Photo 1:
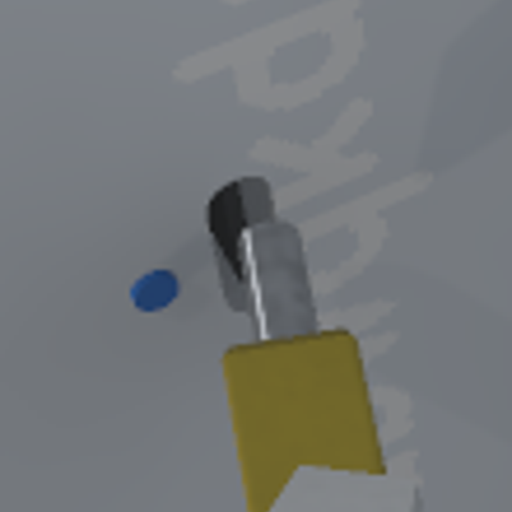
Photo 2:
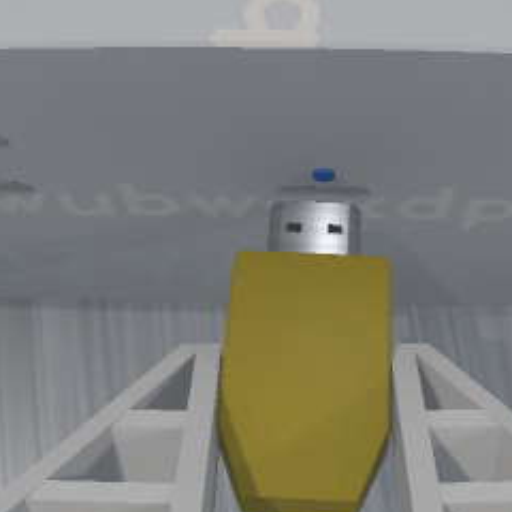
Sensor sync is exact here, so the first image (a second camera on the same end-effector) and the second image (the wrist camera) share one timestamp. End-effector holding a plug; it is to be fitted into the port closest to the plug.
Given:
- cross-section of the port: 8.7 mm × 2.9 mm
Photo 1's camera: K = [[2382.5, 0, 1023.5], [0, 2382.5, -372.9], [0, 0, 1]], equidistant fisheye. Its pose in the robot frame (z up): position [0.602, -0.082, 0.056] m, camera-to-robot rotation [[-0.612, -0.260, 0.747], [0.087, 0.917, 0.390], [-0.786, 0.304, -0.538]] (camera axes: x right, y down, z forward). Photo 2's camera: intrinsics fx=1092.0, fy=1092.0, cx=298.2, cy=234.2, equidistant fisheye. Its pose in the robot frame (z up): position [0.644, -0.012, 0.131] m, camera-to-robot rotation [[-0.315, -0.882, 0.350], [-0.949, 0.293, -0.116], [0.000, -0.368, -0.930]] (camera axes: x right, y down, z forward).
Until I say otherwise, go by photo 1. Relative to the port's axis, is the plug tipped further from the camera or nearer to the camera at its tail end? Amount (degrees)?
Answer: 2 degrees nearer

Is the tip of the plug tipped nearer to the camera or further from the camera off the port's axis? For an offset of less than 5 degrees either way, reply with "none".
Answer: none

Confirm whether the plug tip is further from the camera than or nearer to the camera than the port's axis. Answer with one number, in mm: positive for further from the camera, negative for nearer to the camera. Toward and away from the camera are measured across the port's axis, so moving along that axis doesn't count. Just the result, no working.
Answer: +1

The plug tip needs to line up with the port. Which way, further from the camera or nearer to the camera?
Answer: nearer

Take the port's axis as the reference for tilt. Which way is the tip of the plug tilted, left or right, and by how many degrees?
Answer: Right, 18 degrees

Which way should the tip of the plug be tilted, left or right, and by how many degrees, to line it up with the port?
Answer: Left, 18 degrees
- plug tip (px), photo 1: (276, 276)
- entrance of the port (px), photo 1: (247, 246)
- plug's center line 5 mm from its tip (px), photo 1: (295, 380)
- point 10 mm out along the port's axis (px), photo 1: (361, 431)
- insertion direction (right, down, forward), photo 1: [-0.61, -0.55, 0.58]
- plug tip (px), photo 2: (315, 209)
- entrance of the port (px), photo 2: (323, 192)
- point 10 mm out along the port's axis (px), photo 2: (322, 296)
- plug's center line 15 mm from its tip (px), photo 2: (308, 346)
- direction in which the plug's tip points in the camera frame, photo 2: [0.05, -0.77, 0.63]
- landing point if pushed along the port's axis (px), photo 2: (316, 194)
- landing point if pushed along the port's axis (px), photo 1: (261, 251)
